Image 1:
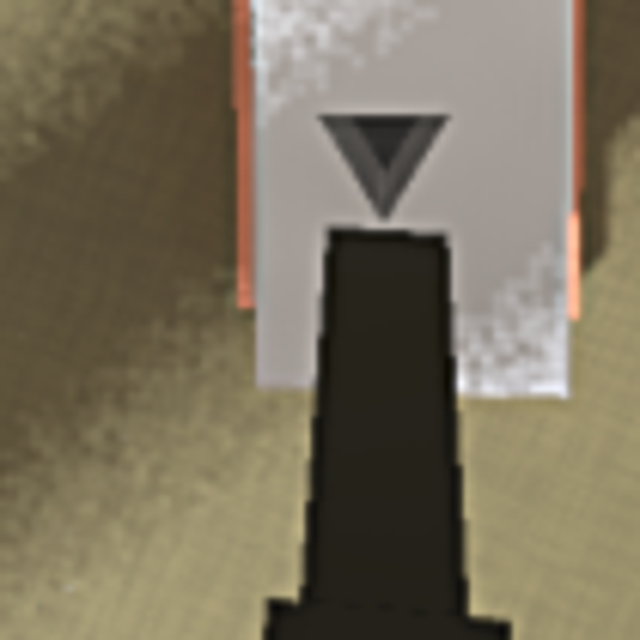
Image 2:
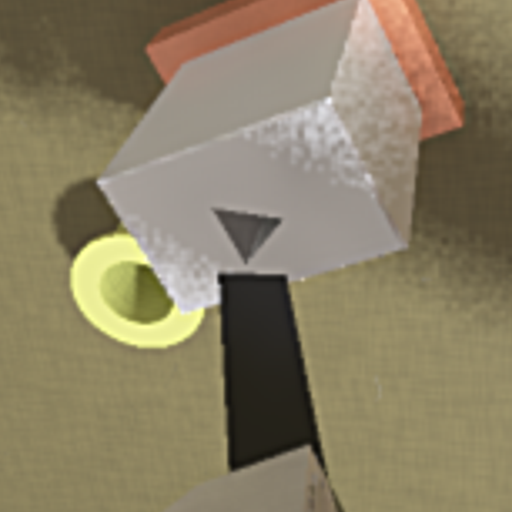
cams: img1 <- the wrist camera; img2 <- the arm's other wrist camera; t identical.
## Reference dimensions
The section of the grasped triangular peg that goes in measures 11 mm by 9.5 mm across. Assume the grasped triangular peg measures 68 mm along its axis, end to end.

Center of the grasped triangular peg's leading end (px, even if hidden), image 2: (250, 288)
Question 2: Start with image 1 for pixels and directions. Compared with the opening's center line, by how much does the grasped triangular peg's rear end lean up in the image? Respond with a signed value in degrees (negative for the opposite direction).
-20
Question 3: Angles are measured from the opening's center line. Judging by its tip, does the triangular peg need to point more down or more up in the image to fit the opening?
down
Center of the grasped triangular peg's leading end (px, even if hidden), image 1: (385, 253)
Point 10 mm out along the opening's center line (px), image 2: (232, 266)
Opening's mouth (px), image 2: (246, 230)
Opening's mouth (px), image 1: (383, 152)
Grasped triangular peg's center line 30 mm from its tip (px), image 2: (266, 421)
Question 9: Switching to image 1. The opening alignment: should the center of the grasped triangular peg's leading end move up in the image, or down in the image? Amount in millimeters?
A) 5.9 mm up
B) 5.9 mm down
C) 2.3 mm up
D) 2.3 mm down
A
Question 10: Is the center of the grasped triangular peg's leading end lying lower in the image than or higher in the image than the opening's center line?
Lower
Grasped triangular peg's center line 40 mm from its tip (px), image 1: (381, 592)
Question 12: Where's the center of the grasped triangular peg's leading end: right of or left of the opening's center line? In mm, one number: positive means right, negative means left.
0.4
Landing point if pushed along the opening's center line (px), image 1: (386, 207)
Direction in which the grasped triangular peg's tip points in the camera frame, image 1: [0.12, -0.45, 0.88]
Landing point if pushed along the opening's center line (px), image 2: (274, 220)
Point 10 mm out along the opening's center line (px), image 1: (382, 172)
